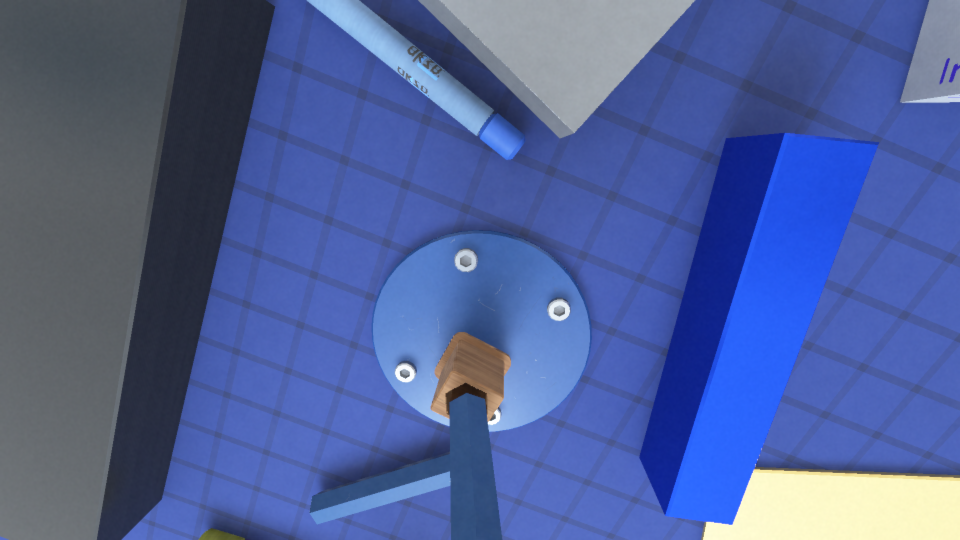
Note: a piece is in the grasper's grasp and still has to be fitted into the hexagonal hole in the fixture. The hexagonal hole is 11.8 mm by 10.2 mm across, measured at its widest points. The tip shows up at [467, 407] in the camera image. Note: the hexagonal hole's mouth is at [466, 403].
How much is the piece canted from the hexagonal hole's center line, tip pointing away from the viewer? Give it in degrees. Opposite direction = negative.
-8
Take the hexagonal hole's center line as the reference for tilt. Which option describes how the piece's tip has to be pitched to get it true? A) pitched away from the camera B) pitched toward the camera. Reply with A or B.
A
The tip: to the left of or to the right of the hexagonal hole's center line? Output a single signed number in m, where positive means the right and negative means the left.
0.000
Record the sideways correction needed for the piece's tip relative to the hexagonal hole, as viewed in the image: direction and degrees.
Right, 10°
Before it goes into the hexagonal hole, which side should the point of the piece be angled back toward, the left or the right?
It should be angled back toward the right.
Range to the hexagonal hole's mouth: 10.2 cm
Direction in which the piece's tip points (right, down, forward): [-0.08, -0.44, 0.90]
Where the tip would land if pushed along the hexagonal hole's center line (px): [468, 404]
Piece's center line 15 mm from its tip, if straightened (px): [460, 451]
